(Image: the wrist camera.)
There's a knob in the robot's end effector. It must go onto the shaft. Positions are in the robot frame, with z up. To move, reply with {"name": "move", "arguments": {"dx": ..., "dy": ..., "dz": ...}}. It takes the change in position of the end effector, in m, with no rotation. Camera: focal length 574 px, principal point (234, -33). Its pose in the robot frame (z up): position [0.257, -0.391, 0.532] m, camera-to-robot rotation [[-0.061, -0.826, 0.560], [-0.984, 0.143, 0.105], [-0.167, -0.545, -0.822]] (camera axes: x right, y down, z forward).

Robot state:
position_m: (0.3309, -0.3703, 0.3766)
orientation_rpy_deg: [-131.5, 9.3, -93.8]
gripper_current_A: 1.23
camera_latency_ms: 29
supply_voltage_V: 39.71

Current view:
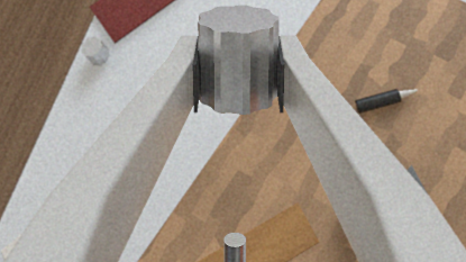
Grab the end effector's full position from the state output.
(0.3309, -0.3703, 0.3766)

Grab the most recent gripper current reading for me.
1.23 A

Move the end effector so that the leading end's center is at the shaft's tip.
{"name": "move", "arguments": {"dx": -0.0331, "dy": 0.0082, "dz": -0.0310}}

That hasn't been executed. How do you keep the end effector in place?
{"name": "move", "arguments": {"dx": 0.0000, "dy": 0.0000, "dz": 0.0000}}
